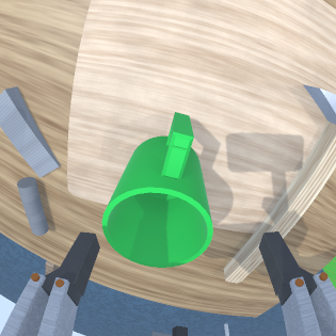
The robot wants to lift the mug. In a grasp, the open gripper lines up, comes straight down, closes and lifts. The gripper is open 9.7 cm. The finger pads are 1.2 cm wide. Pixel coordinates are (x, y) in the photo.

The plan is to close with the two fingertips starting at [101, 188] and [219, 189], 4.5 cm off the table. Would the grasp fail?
No
